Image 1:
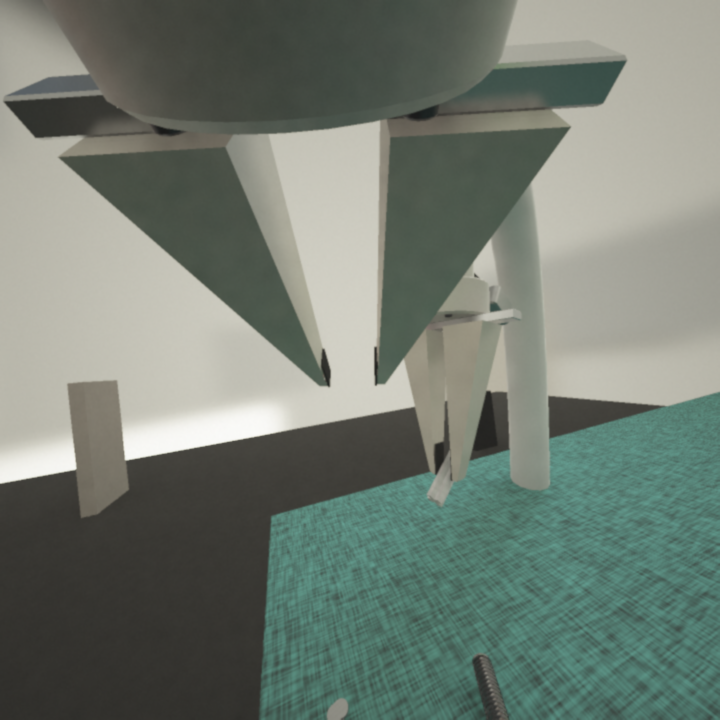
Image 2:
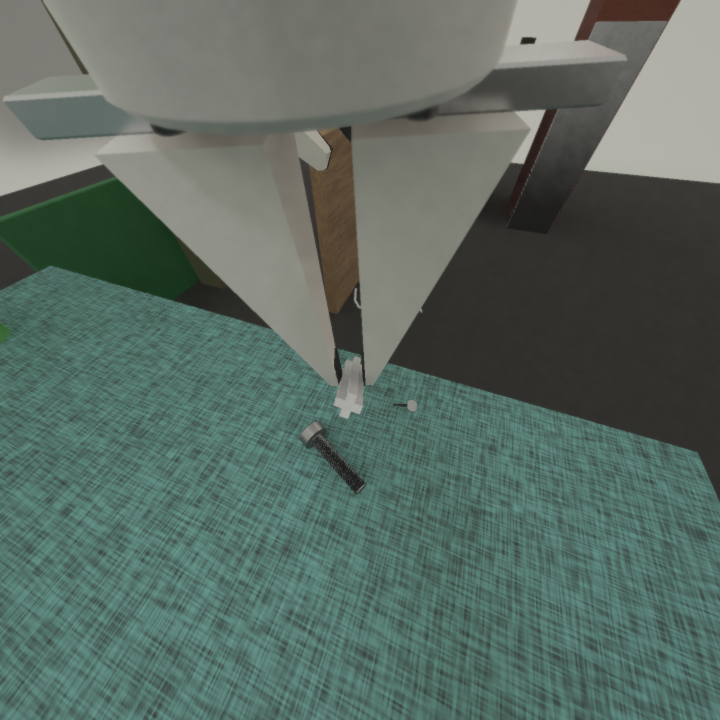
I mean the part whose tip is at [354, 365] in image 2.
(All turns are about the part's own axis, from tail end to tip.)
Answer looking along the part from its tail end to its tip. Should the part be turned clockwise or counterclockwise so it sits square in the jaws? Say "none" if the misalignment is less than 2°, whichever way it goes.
Counterclockwise

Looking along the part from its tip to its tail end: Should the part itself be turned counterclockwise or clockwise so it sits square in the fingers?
Clockwise

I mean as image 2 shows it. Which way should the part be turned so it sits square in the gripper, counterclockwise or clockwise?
Counterclockwise
